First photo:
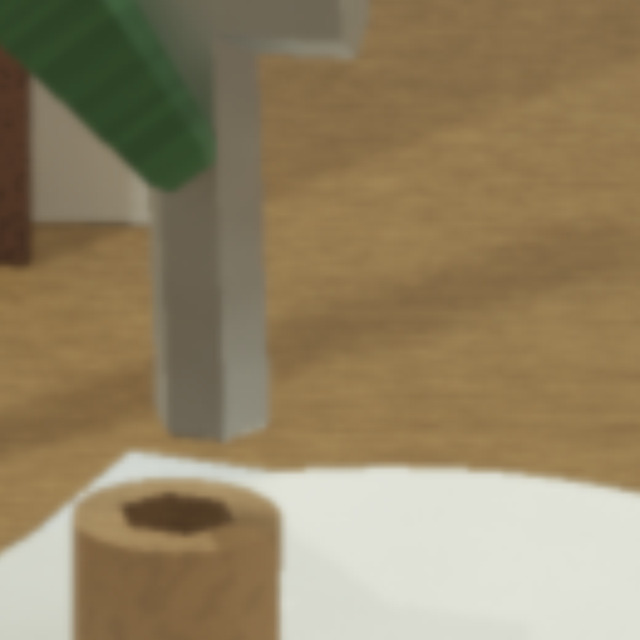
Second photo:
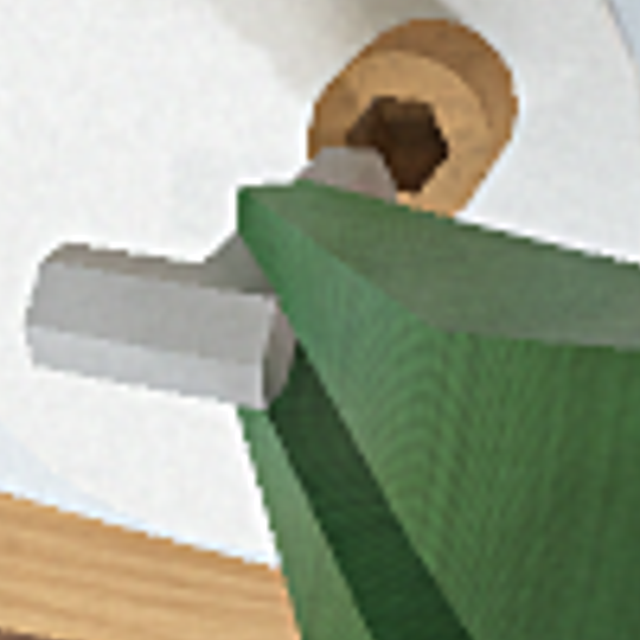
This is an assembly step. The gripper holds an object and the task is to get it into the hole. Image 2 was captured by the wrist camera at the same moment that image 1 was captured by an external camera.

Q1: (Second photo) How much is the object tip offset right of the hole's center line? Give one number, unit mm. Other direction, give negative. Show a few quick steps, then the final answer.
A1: Leading end at (349,193), hole at (397,144)
Gap along the axis ≈ 7.0 mm
Pushed straight in, it lands at (372,167)
Its miss has a component of 22.7 px left
Scale that way ≈ 10.88 px/mm
Offset = 22.7 / 10.88 = 2.1 mm
=> -2.1
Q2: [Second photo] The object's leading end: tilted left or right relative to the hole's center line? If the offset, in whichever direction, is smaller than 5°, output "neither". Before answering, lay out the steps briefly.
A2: Leading end at (349,193)
30 mm back along its center line: (241,307)
If it were straight, that would be at (228,325)
The difference has a component of 11.3 px right
At about 13.38 px/mm, that's 11.3 / 13.38 = 0.8 mm
Its back end leans asin(0.8 / 30) = 2° that way, so its leading end points left
=> neither
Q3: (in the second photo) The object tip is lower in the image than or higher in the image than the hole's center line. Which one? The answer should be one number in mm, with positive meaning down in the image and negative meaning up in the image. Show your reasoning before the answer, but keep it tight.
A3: Leading end at (349,193), hole at (397,144)
Gap along the axis ≈ 7.0 mm
Pushed straight in, it lands at (372,167)
Its miss has a component of 26.0 px down in the image
Scale that way ≈ 10.74 px/mm
Offset = 26.0 / 10.74 = 2.4 mm
=> 2.4
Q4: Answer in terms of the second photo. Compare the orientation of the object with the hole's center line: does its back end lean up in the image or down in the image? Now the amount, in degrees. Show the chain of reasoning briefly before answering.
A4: Leading end at (349,193)
30 mm back along its center line: (241,307)
If it were straight, that would be at (228,325)
The difference has a component of 20.5 px up in the image
At about 12.74 px/mm, that's 20.5 / 12.74 = 1.6 mm
Its back end leans asin(1.6 / 30) = 3° that way, so its leading end points down in the image
=> 3° up
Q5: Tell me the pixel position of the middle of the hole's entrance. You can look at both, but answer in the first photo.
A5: (177,513)
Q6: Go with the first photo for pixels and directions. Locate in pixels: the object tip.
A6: (212,424)
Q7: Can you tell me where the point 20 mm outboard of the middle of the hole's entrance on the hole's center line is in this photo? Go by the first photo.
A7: (179,272)
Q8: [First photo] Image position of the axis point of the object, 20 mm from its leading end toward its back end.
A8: (204,184)
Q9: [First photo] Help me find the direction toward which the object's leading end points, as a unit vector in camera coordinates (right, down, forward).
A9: [0.04, 0.96, 0.29]
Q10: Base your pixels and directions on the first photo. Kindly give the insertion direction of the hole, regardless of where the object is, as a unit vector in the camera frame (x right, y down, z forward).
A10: [0.00, 0.97, 0.25]
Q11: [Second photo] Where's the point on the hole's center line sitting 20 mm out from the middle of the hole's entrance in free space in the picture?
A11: (330,220)
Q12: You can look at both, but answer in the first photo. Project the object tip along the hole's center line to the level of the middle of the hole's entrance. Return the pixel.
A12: (211,506)
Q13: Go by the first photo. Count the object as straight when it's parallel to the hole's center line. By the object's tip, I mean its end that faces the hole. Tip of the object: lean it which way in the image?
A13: Left
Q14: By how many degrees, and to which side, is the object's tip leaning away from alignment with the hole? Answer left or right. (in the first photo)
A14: 3 degrees, right
